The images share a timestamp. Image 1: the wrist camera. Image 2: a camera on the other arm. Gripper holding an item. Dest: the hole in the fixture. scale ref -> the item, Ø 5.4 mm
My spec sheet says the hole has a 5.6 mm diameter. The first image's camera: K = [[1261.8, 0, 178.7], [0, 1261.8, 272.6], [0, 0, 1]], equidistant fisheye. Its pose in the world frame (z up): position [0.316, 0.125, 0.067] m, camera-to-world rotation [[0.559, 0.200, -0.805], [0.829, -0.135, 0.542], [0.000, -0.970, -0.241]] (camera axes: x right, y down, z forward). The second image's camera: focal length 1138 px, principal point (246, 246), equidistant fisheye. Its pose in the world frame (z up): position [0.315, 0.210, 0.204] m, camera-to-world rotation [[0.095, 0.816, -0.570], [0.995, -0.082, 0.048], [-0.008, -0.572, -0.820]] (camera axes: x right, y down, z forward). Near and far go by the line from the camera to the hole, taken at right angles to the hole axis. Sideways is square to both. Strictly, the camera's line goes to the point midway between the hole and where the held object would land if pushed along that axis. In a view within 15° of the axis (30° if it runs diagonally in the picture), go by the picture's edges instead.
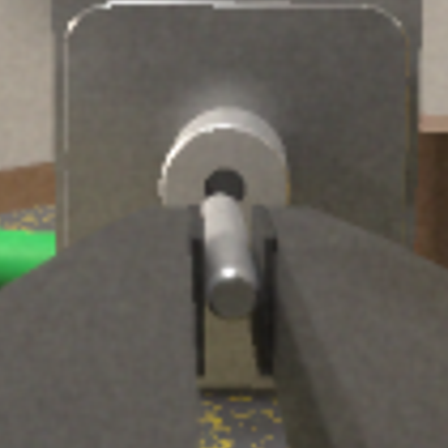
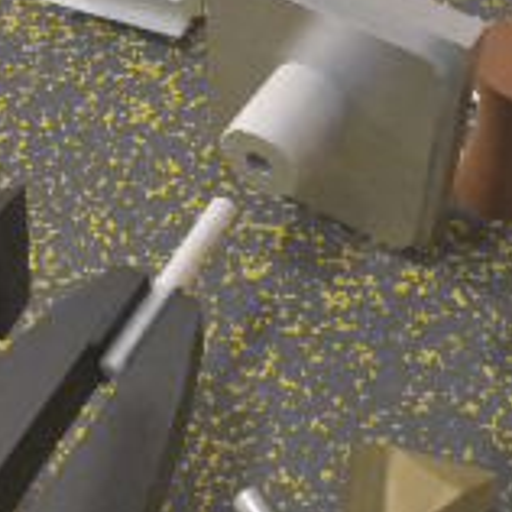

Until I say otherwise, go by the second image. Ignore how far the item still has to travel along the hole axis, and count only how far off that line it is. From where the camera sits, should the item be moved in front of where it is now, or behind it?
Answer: in front

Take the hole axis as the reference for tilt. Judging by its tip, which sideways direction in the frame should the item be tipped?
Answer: Right

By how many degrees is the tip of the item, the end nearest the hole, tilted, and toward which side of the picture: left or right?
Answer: 3° to the left

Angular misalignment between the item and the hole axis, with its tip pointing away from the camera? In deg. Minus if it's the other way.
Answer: 1

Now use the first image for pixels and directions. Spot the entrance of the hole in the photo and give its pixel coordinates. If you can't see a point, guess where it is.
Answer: (224, 189)

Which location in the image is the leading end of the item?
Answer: (220, 214)

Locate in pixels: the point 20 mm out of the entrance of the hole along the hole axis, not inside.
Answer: (220, 218)

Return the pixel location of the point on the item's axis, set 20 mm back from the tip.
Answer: (225, 249)

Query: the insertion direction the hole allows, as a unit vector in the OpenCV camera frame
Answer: [0.06, -0.24, 0.97]

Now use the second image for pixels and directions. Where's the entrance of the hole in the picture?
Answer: (258, 163)

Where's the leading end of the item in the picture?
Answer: (227, 205)

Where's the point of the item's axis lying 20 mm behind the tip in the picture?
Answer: (171, 285)

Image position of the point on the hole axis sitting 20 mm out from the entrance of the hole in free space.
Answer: (199, 237)

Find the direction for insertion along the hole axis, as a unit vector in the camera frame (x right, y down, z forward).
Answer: [0.53, -0.70, 0.48]

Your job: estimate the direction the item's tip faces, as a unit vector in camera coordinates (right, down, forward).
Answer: [0.48, -0.72, 0.50]

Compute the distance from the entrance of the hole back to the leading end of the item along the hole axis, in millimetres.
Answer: 10.4

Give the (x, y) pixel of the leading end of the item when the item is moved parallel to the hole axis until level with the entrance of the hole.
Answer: (256, 168)

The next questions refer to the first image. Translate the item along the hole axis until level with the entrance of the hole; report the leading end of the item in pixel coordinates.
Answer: (222, 199)
